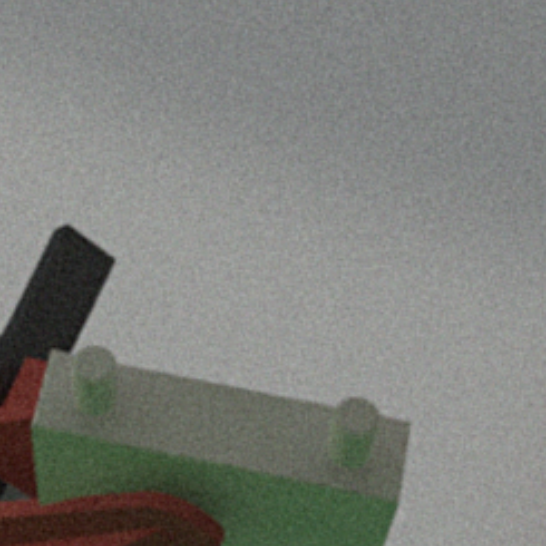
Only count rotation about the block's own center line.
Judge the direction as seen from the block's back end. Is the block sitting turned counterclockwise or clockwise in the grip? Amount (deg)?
Clockwise, 11°
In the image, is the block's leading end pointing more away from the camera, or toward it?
Toward
